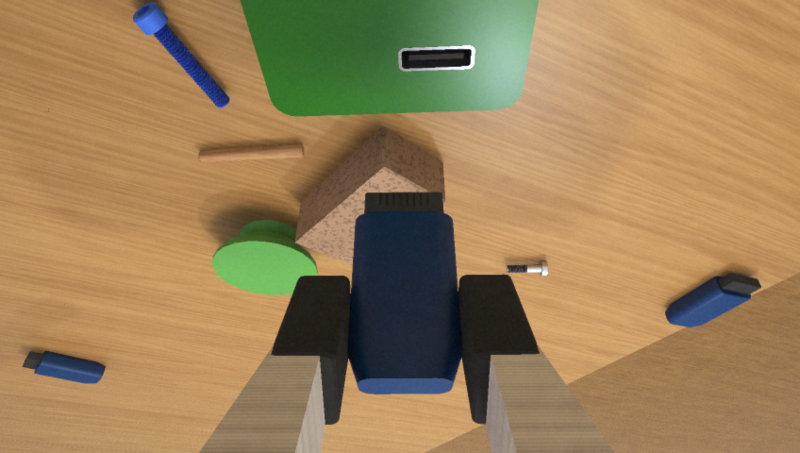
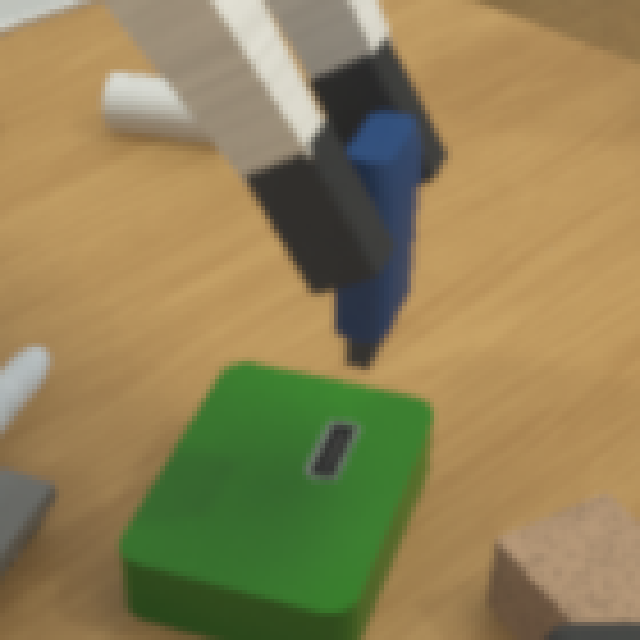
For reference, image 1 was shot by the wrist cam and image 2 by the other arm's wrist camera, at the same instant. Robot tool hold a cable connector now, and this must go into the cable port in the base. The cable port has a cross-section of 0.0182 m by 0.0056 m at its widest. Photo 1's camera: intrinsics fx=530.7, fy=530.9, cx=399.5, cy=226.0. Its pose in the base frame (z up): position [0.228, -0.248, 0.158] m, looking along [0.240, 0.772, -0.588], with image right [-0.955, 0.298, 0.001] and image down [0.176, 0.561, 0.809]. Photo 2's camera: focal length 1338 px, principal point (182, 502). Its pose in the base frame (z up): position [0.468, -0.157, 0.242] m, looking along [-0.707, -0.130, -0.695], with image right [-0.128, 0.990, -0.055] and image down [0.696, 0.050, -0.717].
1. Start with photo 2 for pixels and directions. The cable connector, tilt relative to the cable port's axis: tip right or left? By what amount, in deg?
0°

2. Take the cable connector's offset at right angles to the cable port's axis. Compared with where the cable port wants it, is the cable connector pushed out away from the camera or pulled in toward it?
Pulled in

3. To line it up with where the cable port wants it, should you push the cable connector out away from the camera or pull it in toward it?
Push out

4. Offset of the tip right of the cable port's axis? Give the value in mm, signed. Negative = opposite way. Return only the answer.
6.8
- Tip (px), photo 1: (403, 198)
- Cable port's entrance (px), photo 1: (436, 58)
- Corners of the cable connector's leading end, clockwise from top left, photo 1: (364, 191), (442, 191), (441, 205), (366, 205)
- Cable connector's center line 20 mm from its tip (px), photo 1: (404, 272)
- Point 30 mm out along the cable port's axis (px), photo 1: (441, 140)
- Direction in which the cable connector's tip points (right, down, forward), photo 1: [0.00, -0.81, 0.59]
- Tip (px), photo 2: (370, 342)
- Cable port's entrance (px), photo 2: (333, 449)
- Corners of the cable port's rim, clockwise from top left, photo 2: (333, 421), (357, 427), (332, 478), (308, 473)
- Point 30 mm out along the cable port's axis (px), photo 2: (336, 342)
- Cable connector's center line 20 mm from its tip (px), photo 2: (375, 255)
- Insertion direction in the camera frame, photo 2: [0.05, 0.72, 0.70]
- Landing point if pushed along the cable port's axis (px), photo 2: (363, 485)
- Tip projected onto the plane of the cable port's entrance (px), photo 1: (403, 89)

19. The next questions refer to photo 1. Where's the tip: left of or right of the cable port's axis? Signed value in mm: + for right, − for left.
-9.2

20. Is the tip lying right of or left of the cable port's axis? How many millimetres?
9.2 mm left

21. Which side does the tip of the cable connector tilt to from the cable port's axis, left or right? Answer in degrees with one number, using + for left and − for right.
0

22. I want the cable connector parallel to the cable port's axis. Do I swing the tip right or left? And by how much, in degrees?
0°
